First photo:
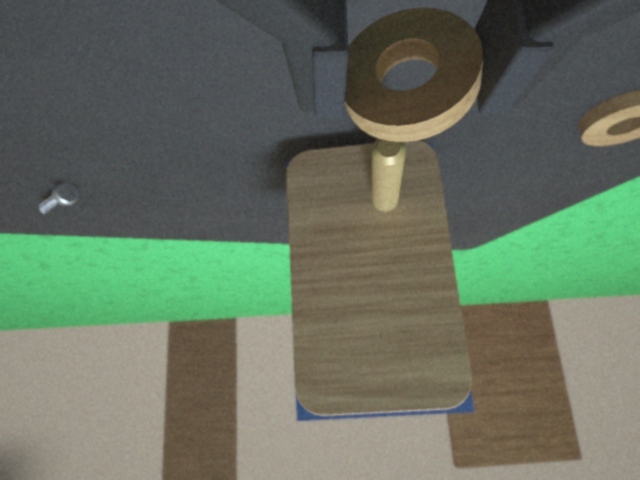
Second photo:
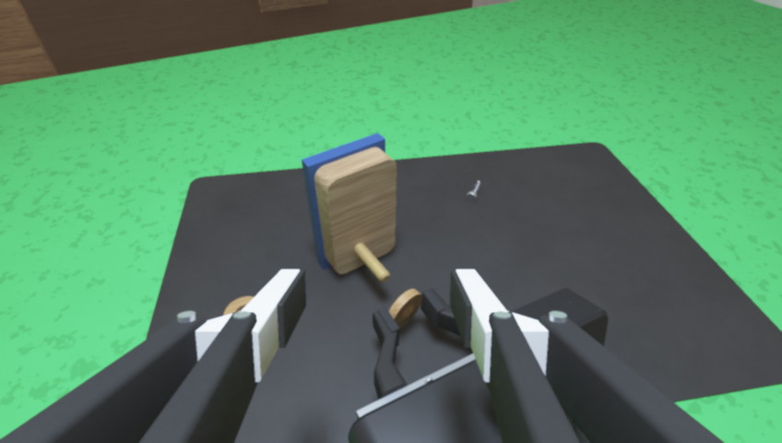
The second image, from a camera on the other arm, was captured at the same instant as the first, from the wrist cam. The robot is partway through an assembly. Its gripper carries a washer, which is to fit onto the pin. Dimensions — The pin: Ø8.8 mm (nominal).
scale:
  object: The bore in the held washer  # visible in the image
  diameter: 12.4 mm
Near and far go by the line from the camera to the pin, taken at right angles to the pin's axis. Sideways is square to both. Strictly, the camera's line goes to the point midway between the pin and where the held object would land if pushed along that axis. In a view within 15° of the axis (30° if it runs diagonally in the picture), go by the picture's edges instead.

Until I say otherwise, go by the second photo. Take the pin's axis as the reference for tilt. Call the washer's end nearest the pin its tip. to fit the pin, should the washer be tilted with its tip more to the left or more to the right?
right
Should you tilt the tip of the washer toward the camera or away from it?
away
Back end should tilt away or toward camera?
toward
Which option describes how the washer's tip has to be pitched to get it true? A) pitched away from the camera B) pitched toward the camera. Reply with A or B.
A
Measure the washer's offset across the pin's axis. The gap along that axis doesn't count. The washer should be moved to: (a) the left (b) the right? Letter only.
b
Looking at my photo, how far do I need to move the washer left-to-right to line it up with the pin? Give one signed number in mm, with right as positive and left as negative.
+4 mm
